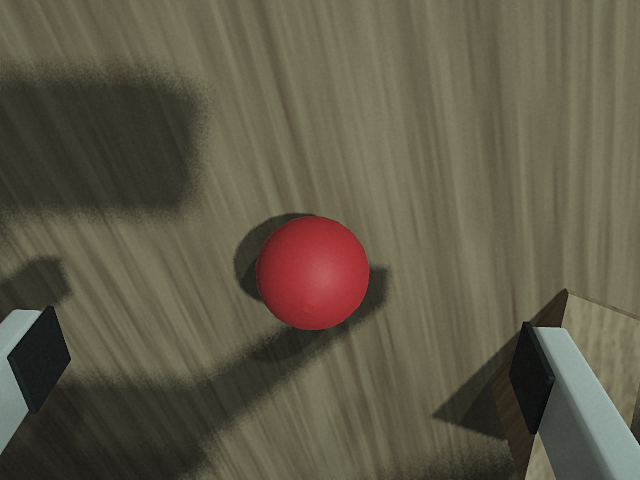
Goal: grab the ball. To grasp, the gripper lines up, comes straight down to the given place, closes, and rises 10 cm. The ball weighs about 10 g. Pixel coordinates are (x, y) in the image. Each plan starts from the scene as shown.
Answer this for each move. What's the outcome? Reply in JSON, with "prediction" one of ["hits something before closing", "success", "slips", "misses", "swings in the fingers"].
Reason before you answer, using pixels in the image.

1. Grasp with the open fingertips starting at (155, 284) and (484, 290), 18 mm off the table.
Way in: clear.
The fingers overlap it by 14 mm from their tips.
Width at the pads: 30 mm
Once gripped, the pads press on it about 10° from head-on.
Weight: about 10 g
Center of mass: (312, 272), 3 mm horizontally from the middle of where it's gripped
The pads can hold that.
Answer: {"prediction": "success"}

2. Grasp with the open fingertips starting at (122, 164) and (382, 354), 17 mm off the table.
Way in: clear.
The fingers overlap it by 15 mm from their tips.
Width at the pads: 31 mm
Once gripped, the pads press on it about 10° from head-on.
Weight: about 10 g
Center of mass: (312, 272), 7 mm horizontally from the middle of where it's gripped
The pads can hold that.
Answer: {"prediction": "success"}
